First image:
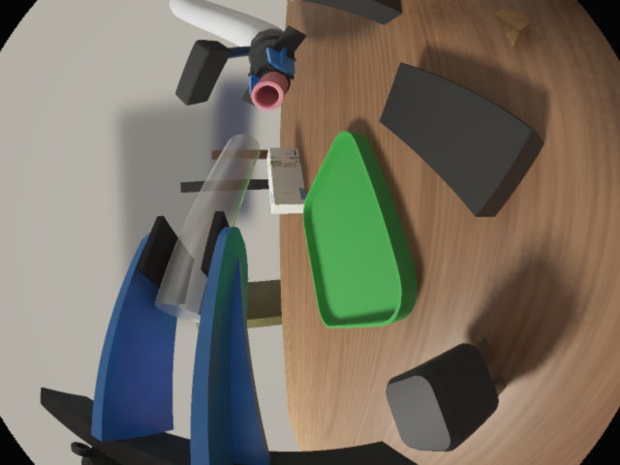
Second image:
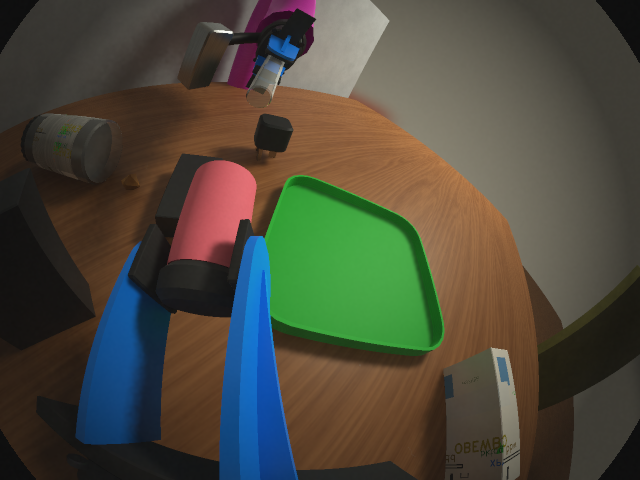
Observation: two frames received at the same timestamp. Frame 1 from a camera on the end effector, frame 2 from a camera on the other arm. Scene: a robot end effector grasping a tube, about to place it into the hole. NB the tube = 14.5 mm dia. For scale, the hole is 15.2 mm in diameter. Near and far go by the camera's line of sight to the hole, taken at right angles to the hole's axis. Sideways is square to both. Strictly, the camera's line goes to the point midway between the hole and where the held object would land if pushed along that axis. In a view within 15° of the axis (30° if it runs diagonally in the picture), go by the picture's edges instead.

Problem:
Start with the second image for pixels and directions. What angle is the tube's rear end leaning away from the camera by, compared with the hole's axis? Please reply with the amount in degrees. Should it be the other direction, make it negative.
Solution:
-2
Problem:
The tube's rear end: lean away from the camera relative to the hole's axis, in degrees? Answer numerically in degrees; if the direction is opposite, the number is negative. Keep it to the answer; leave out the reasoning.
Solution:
-2
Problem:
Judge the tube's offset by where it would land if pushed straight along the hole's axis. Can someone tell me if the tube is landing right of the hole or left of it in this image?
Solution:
It's landing right of it.
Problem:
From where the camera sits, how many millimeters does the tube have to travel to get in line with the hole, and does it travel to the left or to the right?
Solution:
2.2 mm, to the left
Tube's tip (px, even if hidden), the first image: (244, 147)
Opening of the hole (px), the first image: (267, 96)
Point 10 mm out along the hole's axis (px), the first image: (264, 100)
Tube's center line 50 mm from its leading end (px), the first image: (202, 245)
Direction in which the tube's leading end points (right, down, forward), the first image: [0.05, -0.80, 0.59]
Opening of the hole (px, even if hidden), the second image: (225, 183)
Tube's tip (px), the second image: (258, 97)
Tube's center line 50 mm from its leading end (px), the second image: (272, 67)
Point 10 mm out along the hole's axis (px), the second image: (230, 163)
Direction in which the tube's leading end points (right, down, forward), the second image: [0.00, 0.89, -0.45]
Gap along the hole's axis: 65.8 mm
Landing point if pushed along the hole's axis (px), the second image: (231, 185)
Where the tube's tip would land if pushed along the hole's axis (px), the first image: (267, 99)
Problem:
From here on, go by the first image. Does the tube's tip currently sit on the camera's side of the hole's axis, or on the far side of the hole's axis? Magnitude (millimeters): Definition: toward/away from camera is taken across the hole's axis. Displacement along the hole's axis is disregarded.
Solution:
Far side, 1.9 mm
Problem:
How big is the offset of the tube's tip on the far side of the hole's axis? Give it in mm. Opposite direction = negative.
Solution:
1.9
